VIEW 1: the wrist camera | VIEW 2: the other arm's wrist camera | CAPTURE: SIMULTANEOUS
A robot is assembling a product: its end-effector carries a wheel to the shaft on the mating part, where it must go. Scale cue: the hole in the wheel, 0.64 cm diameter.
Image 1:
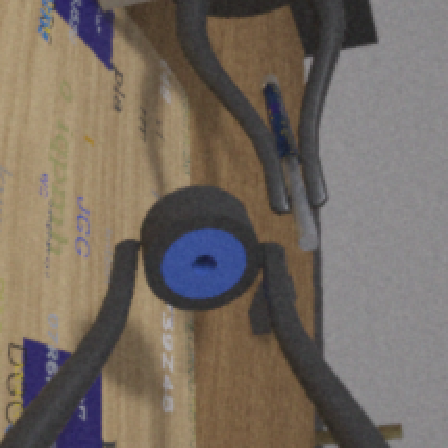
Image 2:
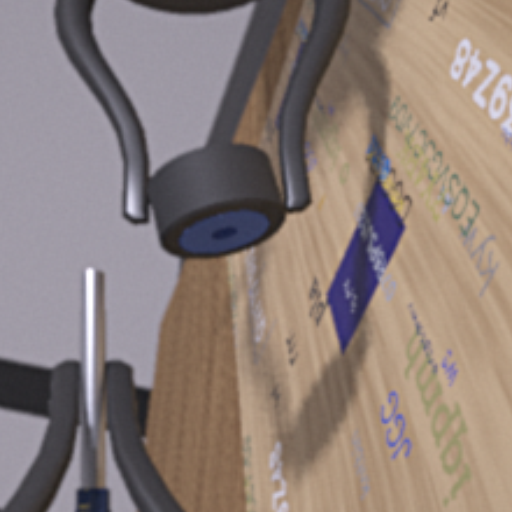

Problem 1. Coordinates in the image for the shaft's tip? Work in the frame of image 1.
(308, 242)
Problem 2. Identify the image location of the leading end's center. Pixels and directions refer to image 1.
(194, 232)
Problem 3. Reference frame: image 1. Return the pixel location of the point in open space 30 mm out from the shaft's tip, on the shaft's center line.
(323, 308)
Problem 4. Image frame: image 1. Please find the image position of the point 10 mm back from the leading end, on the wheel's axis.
(200, 253)
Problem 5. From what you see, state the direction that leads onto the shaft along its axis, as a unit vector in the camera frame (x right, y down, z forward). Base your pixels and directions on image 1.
[0.03, -0.51, 0.86]
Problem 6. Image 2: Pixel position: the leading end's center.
(224, 233)
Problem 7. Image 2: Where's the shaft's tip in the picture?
(93, 274)
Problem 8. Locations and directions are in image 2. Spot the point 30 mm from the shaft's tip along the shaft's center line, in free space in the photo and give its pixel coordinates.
(93, 166)
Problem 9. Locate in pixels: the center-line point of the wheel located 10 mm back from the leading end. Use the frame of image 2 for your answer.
(214, 196)
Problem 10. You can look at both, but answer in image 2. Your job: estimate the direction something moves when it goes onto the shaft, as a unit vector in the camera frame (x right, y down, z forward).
[0.00, 0.97, -0.26]
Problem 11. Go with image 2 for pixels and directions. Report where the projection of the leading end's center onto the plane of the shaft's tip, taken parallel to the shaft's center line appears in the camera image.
(225, 255)
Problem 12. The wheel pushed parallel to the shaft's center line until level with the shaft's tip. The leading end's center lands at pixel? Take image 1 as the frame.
(195, 222)
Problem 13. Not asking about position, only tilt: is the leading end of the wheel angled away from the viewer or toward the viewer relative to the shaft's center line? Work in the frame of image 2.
toward
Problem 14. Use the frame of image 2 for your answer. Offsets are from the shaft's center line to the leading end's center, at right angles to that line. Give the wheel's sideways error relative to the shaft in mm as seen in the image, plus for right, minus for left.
+32 mm
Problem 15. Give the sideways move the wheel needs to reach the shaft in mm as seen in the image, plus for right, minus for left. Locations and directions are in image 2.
-32 mm
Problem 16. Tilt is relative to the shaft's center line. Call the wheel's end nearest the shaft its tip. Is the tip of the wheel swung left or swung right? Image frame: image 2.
It's swung right.
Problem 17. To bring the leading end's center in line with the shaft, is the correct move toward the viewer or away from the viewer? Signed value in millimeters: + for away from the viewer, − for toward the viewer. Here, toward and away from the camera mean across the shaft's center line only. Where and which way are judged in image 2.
11
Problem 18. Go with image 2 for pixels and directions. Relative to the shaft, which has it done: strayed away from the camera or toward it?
toward
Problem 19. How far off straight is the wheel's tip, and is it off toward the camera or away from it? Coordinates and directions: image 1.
3°, toward the camera
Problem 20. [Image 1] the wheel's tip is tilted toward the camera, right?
yes
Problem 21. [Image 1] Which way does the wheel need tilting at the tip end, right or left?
Right
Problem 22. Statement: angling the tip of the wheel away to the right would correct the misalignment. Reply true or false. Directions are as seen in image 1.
true
